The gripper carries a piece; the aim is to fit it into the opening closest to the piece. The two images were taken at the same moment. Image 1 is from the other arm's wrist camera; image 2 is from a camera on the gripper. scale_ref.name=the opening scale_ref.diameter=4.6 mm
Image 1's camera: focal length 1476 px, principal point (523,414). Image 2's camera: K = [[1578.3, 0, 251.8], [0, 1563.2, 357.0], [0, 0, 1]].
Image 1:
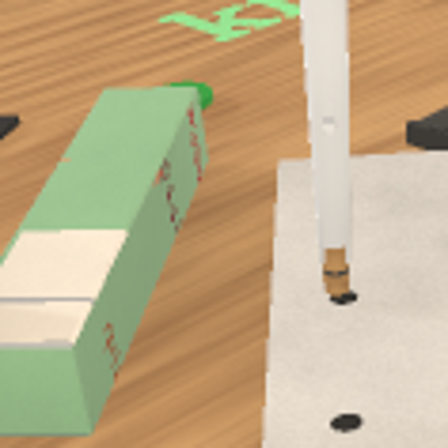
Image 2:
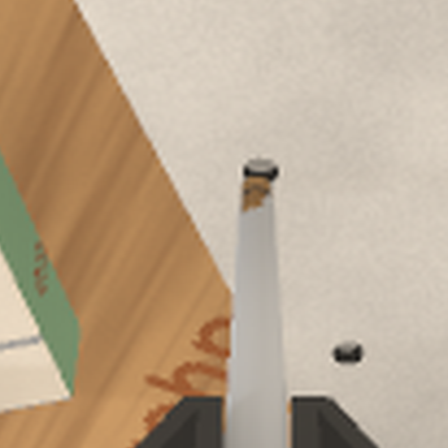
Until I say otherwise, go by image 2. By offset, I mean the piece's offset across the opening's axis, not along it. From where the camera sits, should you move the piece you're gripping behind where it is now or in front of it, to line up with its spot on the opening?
In front

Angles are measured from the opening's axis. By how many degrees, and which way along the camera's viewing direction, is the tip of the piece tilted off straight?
6° away from the camera

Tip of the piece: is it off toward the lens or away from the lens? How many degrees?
Away from the lens, 6°

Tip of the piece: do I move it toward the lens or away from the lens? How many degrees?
Toward the lens, 6°
